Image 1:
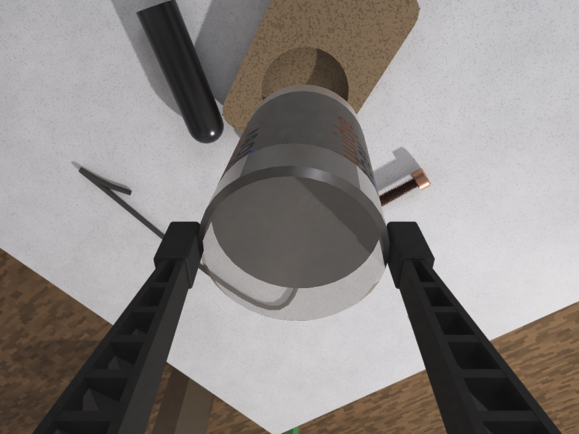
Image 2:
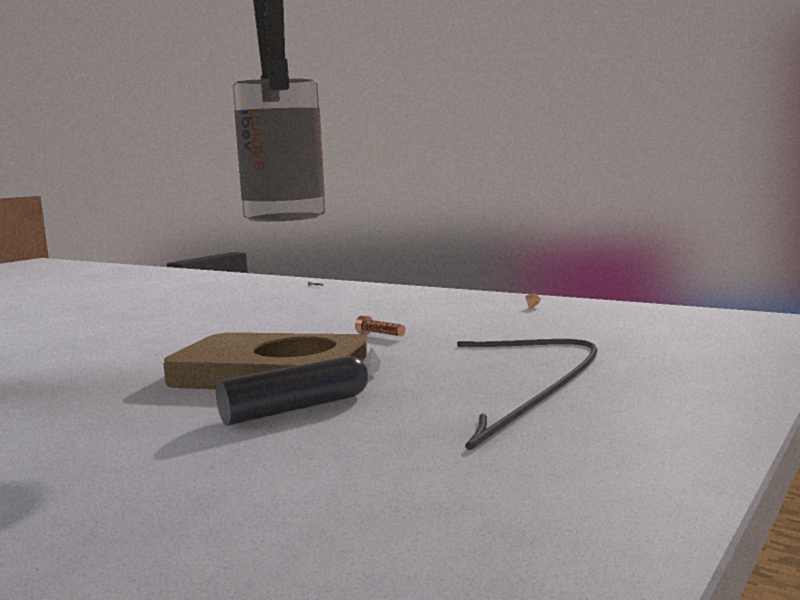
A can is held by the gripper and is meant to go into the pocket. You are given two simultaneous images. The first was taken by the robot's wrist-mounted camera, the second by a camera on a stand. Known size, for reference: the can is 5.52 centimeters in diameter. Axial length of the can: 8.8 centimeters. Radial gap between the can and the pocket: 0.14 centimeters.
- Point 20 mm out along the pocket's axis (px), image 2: (292, 318)
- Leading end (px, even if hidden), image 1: (304, 143)
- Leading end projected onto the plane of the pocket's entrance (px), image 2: (294, 346)
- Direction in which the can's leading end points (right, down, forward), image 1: [0.07, -0.53, 0.85]
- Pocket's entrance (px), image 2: (294, 346)
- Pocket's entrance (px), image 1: (304, 93)
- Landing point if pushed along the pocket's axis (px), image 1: (303, 93)
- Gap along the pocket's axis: 90.2 mm
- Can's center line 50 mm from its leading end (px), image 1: (298, 193)
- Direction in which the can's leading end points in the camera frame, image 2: [0.03, 0.98, 0.22]
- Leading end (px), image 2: (284, 216)
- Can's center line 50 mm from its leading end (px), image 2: (279, 141)
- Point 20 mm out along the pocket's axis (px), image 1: (305, 102)

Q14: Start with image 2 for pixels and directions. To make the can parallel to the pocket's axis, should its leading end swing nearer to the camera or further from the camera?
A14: Nearer

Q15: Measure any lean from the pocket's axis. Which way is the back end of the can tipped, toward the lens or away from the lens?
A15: Toward the lens
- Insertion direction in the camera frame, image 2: [0.05, 0.98, 0.18]

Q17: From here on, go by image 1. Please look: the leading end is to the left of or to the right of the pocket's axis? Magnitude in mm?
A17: Left, 1.0 mm
